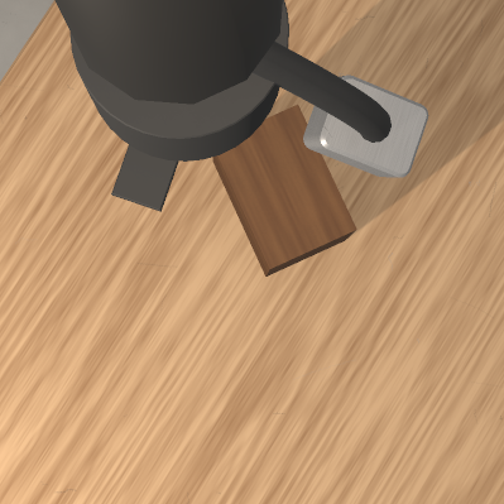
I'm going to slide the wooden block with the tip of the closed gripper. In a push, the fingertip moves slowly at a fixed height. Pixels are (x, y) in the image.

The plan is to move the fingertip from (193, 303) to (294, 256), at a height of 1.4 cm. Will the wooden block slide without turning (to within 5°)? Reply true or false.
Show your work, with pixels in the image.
In the image, it goes mostly right.
The center of mass is at (281, 194). Projected to the push's height, it's at (279, 198).
The push's line passes below the center of mass.
Pushing right, below the center of mass, turns it counterclockwise.
Answer: false
